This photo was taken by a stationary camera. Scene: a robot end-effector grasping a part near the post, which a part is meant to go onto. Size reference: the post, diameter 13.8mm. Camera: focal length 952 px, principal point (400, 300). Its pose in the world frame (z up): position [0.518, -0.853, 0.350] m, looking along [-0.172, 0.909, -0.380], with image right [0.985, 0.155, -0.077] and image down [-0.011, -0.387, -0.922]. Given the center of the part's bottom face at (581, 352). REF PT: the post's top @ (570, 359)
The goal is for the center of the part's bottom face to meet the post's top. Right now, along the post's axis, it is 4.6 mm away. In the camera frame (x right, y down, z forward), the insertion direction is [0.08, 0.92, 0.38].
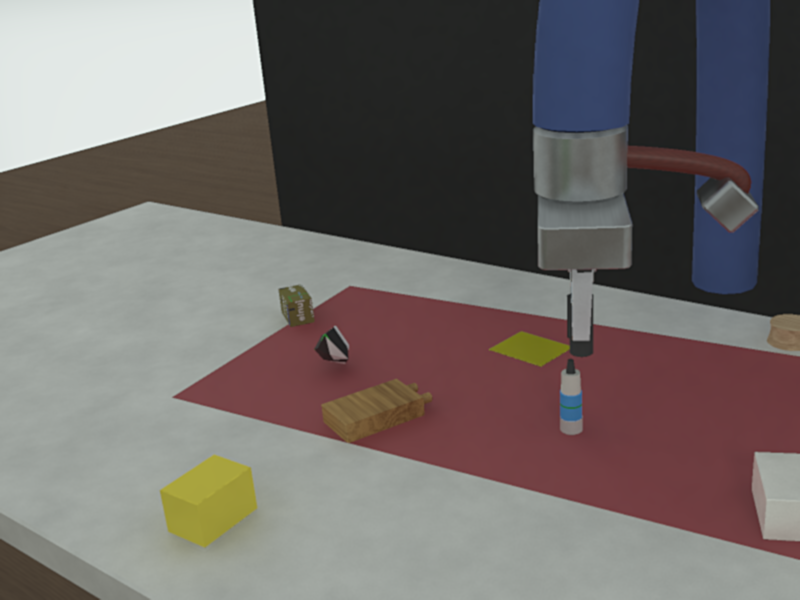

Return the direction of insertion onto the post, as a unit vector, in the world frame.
[0.00, 0.00, -1.00]

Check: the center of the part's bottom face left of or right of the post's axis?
Right

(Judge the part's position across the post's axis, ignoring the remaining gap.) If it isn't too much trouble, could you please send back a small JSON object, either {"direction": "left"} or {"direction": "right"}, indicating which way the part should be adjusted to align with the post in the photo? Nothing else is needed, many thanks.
{"direction": "left"}

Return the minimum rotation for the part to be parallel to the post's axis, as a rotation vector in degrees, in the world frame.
[0, 0, 0]

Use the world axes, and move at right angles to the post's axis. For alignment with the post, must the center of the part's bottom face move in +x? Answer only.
No

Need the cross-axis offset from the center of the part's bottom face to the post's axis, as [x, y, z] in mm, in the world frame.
[-7.4, -2.6, 0.0]

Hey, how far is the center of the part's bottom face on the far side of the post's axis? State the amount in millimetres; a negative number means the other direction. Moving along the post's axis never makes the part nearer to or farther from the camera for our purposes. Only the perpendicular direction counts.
+2.6

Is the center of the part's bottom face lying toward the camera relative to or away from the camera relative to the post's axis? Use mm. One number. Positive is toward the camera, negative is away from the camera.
-2.6

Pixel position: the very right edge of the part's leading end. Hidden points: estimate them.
(593, 352)

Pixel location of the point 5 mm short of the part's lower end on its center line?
(581, 345)

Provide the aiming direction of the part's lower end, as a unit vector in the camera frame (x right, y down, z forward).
[0.08, 0.92, 0.38]

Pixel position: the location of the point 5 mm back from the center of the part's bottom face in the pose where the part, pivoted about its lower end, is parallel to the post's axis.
(581, 345)

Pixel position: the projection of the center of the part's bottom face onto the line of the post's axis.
(570, 353)

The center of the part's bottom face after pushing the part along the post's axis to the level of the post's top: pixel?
(581, 358)
